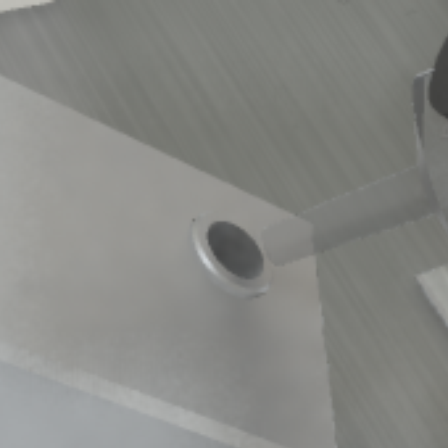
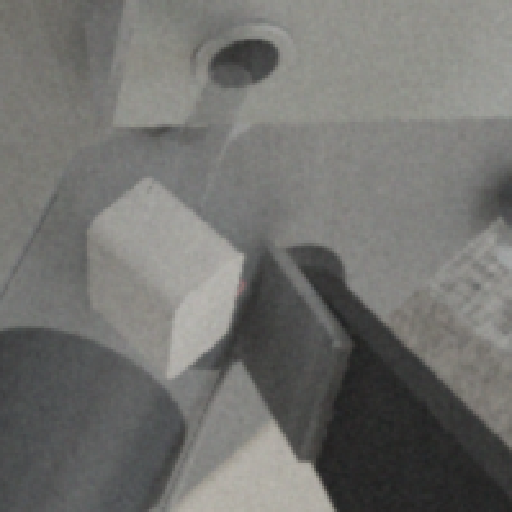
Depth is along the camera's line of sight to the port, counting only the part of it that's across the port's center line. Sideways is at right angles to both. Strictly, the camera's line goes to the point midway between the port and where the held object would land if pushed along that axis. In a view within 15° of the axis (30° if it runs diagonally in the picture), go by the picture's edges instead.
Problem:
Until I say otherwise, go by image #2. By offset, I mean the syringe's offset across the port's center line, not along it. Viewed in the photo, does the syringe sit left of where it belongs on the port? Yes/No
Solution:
Yes

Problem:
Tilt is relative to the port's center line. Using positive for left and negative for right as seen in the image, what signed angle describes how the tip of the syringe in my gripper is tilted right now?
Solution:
-24.8°

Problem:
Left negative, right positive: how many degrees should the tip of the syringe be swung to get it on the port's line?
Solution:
-24.8°

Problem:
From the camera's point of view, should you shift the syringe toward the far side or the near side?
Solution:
The far side

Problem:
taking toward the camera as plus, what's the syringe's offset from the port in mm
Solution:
+2.0 mm

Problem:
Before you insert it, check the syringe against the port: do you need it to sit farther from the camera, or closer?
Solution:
Farther
